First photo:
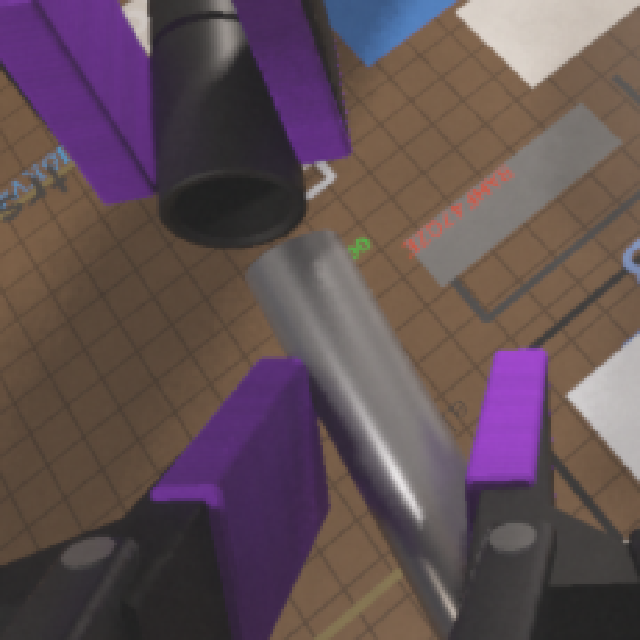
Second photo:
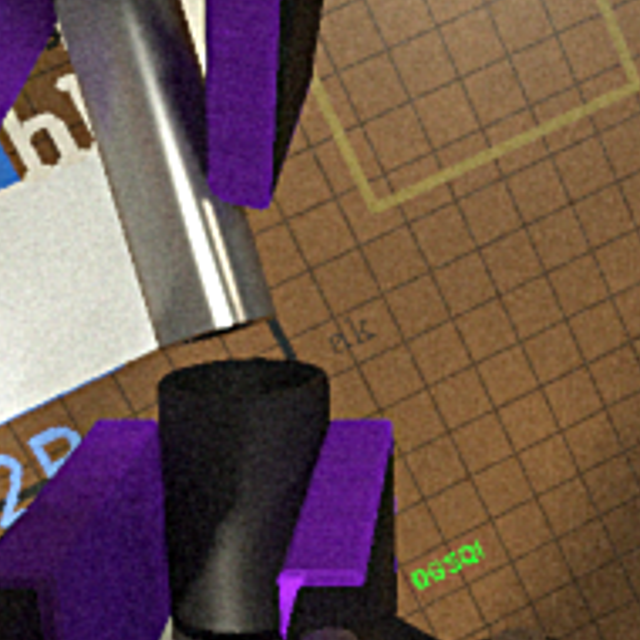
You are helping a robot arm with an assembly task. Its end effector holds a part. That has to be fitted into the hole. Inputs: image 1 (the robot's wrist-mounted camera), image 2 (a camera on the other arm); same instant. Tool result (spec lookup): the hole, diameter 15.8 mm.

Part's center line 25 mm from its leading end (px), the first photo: [370, 396]
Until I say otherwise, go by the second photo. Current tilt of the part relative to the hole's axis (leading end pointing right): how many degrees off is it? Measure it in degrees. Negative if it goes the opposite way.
14
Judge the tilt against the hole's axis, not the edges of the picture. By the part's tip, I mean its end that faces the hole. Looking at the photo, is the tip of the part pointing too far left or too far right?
It's pointing too far right.
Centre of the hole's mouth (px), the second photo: [243, 376]
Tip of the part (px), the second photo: [219, 332]
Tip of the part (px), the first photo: [293, 258]
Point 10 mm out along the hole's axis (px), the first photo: [240, 271]
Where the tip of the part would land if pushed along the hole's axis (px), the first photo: [291, 241]
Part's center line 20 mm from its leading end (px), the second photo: [173, 184]
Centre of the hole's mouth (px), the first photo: [235, 213]
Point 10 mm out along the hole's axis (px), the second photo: [240, 295]
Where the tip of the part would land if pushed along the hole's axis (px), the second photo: [220, 356]
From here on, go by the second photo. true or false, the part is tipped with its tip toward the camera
true
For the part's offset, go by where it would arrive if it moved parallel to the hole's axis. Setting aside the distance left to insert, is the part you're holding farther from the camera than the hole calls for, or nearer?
Farther
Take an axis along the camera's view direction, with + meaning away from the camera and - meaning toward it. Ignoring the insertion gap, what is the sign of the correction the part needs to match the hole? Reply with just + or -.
-
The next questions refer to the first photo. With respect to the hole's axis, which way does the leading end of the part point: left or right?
Left
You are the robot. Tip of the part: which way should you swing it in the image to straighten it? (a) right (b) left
a
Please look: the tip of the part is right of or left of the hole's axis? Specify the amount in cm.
0.75 cm right
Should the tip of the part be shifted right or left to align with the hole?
Left
